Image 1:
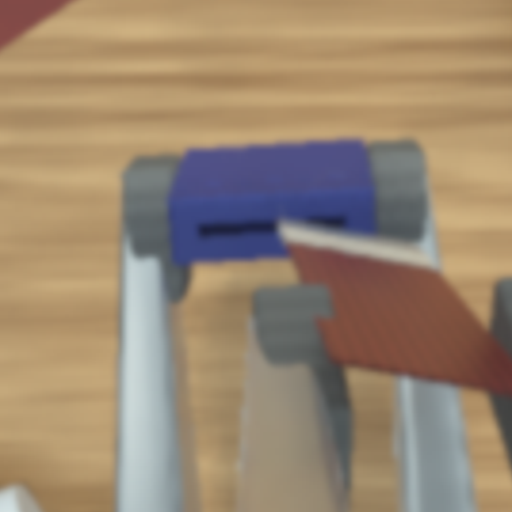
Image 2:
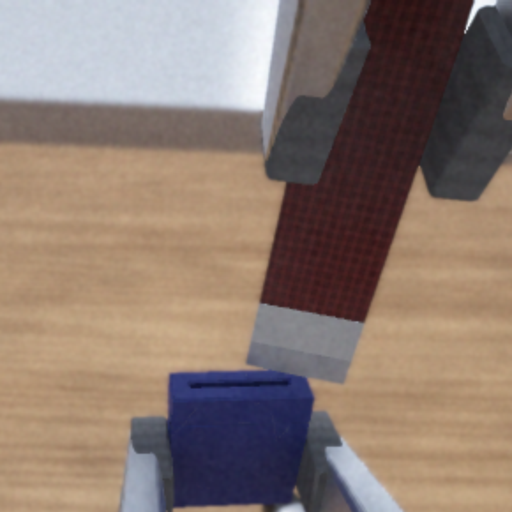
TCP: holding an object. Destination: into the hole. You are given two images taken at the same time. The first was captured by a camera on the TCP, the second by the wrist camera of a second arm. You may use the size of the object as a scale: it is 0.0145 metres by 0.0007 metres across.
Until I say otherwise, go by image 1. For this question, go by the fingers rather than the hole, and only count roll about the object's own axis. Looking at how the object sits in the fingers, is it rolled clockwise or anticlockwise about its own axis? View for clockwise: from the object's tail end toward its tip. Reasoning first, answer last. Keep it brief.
Across its tip, its midline runs from [277, 220] to [418, 248]
Square in the fingers, that would run from [275, 237] to [420, 231]
So it's rolled about 14° clockwise
Final answer: clockwise
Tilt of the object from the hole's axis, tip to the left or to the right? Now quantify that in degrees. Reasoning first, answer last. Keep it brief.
Tip at [348, 234]
30 mm back along its center line: [397, 314]
If it were straight, that would be at [359, 342]
The difference has a component of 37.8 px to the right
At about 12.83 px/mm, that's 37.8 / 12.83 = 2.9 mm
Its tail end leans asin(2.9 / 30) = 6° that way, so its tip points to the left
Final answer: left, 6°
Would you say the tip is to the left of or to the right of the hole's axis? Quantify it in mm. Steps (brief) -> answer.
Tip at [348, 234], hole at [272, 227]
Gap along the axis ≈ 1.9 mm
Pushed straight in, it lands at [347, 229]
Its miss has a component of 75.7 px to the right
Scale that way ≈ 9.88 px/mm
Offset = 75.7 / 9.88 = 7.7 mm
Final answer: right, 7.7 mm
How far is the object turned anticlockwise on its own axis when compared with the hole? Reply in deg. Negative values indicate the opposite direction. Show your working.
Across its tip, its midline runs from [277, 220] to [418, 248]
Matched to the hole, that would run from [276, 240] to [420, 228]
So it's rolled about 16° clockwise
Final answer: -16
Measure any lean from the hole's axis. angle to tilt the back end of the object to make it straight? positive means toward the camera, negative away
-4°
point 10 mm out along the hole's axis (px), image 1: [269, 256]
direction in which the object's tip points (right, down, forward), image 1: [-0.05, -0.24, 0.97]
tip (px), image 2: [294, 373]
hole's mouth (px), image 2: [240, 383]
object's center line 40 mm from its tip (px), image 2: [382, 61]
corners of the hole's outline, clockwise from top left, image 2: [189, 382], [289, 379], [291, 383], [190, 387]
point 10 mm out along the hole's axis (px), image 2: [247, 325]
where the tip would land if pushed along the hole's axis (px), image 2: [292, 384]
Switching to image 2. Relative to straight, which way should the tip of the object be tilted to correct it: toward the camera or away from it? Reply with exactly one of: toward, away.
away
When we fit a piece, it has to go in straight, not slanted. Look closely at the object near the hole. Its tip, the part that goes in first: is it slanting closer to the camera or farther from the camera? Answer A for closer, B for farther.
A
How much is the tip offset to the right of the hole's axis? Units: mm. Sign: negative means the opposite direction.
7.5
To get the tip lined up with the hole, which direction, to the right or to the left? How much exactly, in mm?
left, 7.5 mm
